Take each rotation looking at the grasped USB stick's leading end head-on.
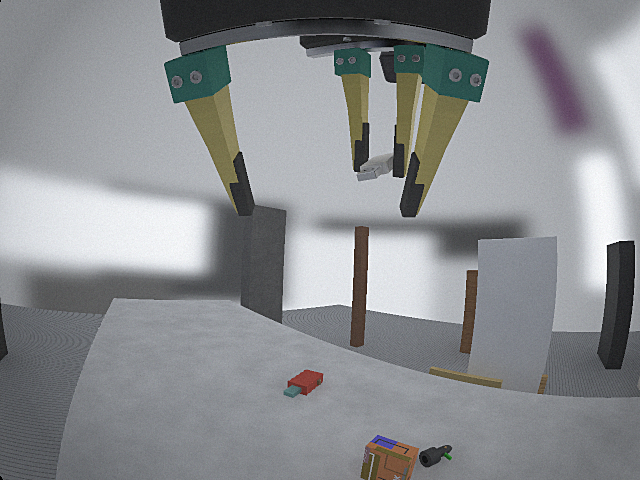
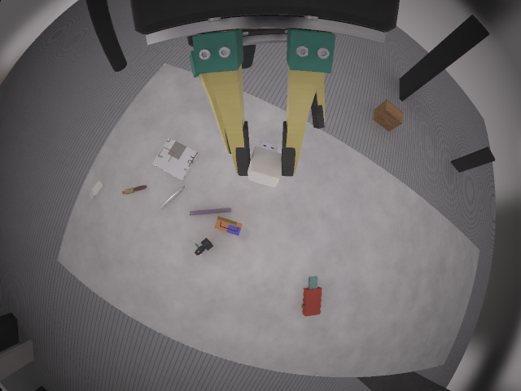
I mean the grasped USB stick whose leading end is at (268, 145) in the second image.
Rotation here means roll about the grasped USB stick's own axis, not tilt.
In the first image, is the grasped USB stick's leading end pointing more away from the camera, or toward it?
toward

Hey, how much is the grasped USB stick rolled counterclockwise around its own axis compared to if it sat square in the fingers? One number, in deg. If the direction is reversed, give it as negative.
17

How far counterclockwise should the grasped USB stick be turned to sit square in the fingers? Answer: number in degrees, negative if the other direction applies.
-17
